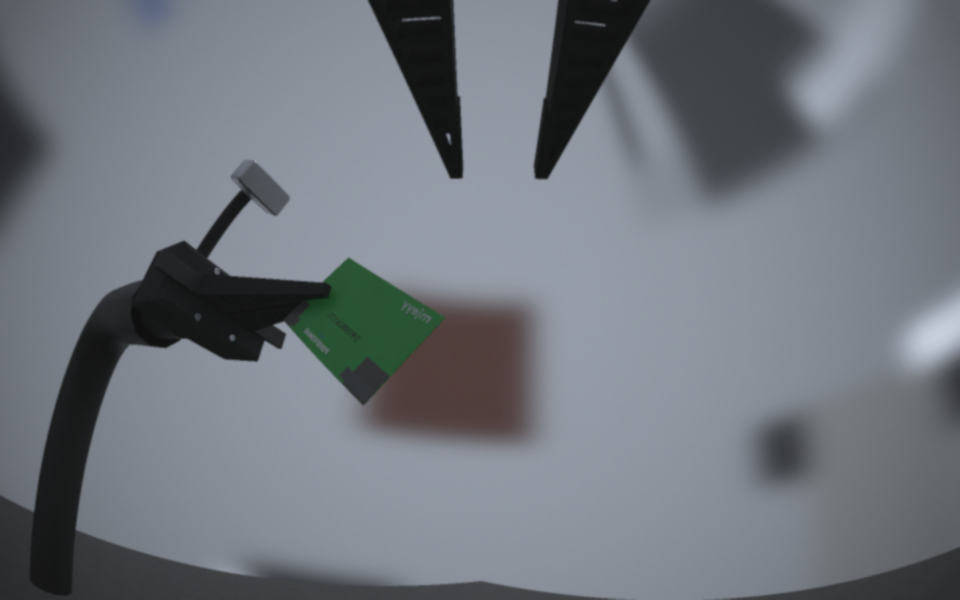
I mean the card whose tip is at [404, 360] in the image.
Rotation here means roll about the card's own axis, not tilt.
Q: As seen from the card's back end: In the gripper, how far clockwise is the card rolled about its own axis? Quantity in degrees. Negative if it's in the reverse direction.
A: -10
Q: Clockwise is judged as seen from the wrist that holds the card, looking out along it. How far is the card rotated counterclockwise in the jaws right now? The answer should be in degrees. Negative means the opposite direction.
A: 10
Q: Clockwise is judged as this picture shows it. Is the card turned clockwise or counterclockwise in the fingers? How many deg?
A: 10 deg clockwise
